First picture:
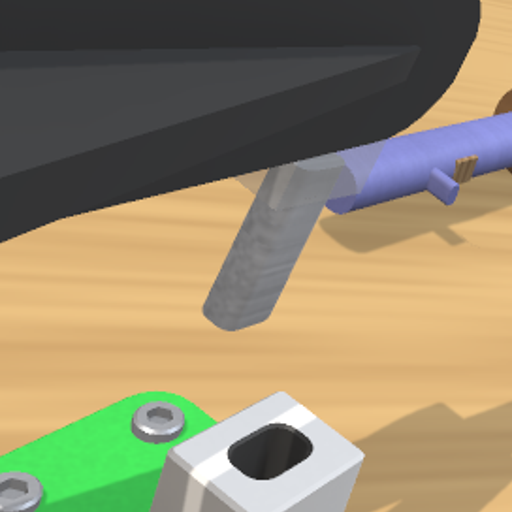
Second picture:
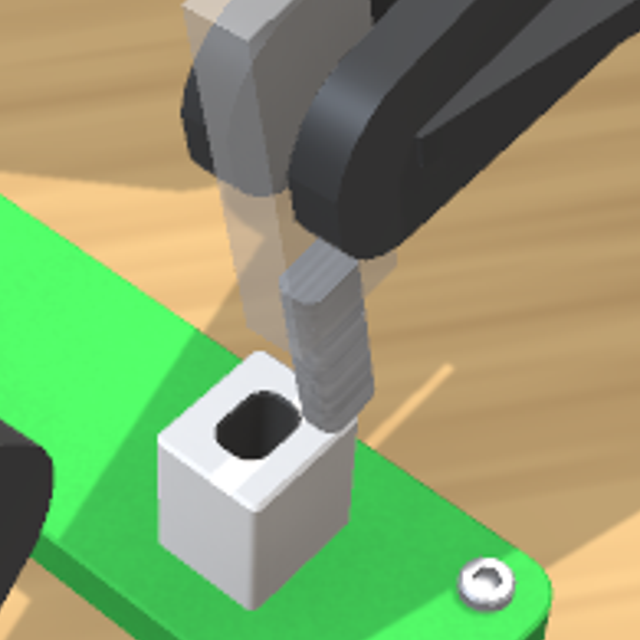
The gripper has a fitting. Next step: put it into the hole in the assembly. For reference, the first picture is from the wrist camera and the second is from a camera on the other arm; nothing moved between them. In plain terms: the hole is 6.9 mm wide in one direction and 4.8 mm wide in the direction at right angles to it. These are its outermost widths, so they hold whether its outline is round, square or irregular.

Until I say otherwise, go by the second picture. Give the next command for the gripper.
Tilt the fitting's back end 7° to the right and 5° further from the camera, pivoting on its bottom. Shift the fitting 6 mm to the left and 5 mm further from the camera. Then push it straight in.

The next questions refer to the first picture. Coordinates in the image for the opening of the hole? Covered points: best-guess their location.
(271, 450)

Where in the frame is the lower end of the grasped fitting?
(235, 314)

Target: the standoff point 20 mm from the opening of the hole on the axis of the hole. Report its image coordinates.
(331, 270)

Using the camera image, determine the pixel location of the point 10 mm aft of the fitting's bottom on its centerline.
(280, 221)

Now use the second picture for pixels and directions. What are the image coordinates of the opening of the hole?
(257, 425)

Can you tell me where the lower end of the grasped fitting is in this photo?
(338, 402)

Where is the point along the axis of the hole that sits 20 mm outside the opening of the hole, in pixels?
(263, 263)

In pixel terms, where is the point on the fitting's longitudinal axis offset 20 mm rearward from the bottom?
(314, 243)

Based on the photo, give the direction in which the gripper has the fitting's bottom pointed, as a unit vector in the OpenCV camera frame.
[0.13, 0.59, 0.80]

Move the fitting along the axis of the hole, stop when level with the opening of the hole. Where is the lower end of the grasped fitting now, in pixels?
(332, 478)

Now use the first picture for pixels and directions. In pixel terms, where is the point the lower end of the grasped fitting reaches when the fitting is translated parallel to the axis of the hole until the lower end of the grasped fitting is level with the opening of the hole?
(208, 400)

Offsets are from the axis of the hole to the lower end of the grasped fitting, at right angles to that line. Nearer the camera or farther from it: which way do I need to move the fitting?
Nearer the camera.

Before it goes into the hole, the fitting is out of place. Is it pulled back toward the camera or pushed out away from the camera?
Pushed out
